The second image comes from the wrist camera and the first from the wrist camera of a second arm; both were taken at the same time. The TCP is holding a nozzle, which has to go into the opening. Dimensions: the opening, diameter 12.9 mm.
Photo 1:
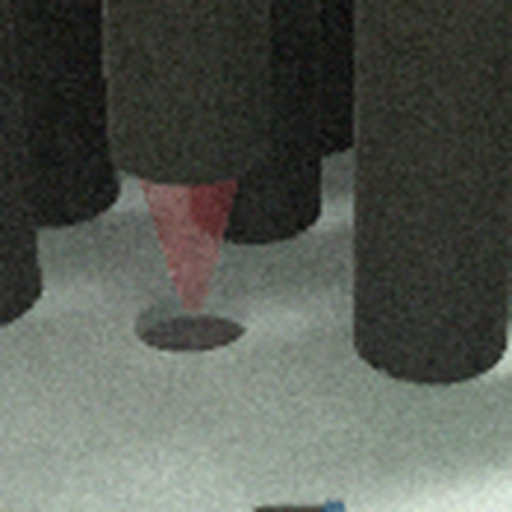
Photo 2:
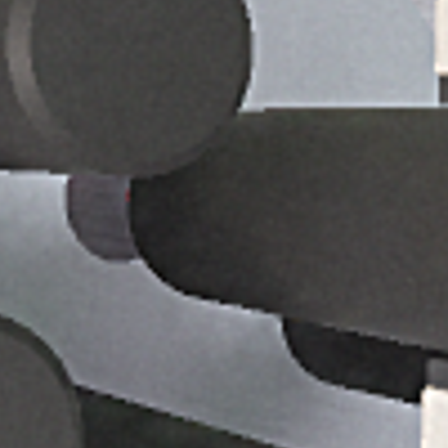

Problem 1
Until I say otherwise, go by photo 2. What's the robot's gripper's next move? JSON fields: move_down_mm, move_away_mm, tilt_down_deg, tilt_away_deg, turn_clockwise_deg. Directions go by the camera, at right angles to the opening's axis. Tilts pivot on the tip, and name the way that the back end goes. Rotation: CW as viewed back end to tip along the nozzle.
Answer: {"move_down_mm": 0.1, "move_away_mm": 0.1, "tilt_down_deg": -1, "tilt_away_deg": 2, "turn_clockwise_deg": 0}
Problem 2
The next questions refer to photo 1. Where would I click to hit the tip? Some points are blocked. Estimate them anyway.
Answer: (192, 307)
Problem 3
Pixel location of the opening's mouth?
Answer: (192, 322)
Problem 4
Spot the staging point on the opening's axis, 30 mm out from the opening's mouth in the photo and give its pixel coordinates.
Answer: (177, 72)
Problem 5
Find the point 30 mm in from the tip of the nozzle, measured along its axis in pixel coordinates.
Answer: (187, 52)
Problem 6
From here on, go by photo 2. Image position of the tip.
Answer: (136, 196)
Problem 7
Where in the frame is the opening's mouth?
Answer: (129, 197)
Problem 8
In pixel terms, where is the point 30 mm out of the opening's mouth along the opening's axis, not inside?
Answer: (274, 208)
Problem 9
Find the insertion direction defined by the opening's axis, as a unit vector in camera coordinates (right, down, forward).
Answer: [-0.56, 0.00, 0.83]
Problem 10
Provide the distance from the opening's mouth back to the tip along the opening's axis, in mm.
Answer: 2.1 mm
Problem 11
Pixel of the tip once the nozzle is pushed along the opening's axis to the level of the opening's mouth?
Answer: (127, 195)
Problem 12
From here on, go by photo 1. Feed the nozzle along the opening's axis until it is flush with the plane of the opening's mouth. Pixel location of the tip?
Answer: (193, 323)
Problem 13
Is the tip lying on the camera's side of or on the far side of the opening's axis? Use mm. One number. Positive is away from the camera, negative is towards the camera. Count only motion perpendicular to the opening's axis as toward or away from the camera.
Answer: -0.1
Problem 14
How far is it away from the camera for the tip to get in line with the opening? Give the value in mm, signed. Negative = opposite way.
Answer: 0.1
